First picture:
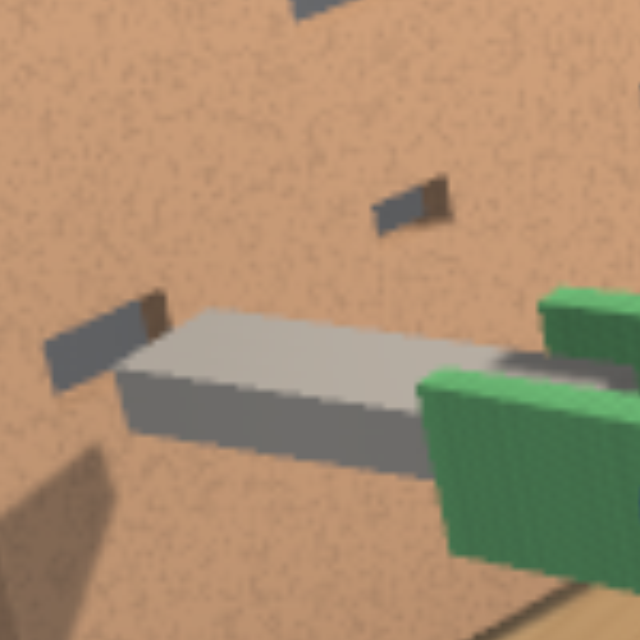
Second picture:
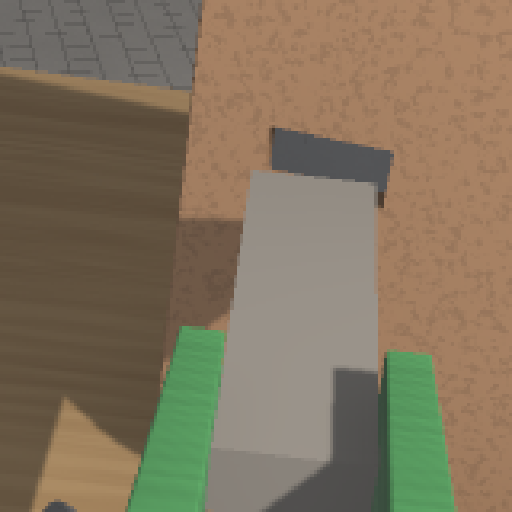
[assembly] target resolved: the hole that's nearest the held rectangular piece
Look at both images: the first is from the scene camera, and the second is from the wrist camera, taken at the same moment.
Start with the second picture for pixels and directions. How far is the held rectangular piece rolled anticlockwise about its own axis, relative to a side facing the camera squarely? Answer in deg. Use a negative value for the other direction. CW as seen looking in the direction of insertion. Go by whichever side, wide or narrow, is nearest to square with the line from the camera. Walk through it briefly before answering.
Across its tip, its midline runs from (248, 196) to (371, 210)
Square to the camera, that would run from (248, 199) to (371, 207)
So it's rolled about 3° clockwise
Answer: -3

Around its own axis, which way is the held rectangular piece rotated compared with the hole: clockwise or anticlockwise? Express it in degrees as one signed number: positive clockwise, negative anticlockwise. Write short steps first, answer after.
Across its tip, its midline runs from (248, 196) to (371, 210)
Matched to the hole, that would run from (249, 194) to (371, 211)
So it's rolled about 2° anticlockwise
Answer: -2

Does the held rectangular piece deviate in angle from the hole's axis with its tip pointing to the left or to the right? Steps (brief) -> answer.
Tip at (310, 203)
50 mm back along its center line: (296, 401)
If it were straight, that would be at (232, 385)
The difference has a component of 65.1 px to the right
At about 8.34 px/mm, that's 65.1 / 8.34 = 7.8 mm
Its back end leans asin(7.8 / 50) = 9° that way, so its tip points to the left
Answer: left

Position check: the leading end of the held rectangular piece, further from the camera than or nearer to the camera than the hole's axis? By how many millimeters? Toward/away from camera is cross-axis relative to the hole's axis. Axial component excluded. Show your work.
The second picture: tip at (310, 203), hole at (326, 168)
The first picture: tip at (168, 369), hole at (111, 350)
Let g be the gap along the axis, d the offset away from the second picture's camera, and s the offset to the right in the second picture
s ≈ -0.2 mm
In the second picture it looks 5.7 mm out along the axis: 0.45 g + 0.89 d = 5.7
In the first picture it looks 7.3 mm out along the axis: 0.63 g + 0.27 d + 0.73 s = 7.3
Solving: g = 11.6 mm, d = 0.5 mm
Answer: further, 0.5 mm

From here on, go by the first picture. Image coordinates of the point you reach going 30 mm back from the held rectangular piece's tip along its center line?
(353, 396)

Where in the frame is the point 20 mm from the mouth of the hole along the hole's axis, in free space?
(211, 376)

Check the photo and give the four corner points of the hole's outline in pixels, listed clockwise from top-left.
(41, 341), (163, 287), (178, 359), (59, 415)

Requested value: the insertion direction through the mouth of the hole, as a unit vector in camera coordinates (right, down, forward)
[-0.76, -0.18, 0.62]

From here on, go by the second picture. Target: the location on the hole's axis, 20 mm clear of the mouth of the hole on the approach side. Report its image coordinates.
(302, 226)

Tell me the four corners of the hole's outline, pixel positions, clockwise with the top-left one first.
(270, 125), (394, 152), (382, 209), (261, 183)

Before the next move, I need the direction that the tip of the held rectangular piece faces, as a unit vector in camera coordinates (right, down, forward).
[0.06, -0.54, 0.84]

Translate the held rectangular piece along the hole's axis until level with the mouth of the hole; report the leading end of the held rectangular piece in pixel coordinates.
(324, 169)

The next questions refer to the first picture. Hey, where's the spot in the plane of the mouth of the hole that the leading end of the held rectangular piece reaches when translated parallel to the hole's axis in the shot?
(110, 354)

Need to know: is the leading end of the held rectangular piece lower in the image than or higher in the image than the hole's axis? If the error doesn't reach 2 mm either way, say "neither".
neither
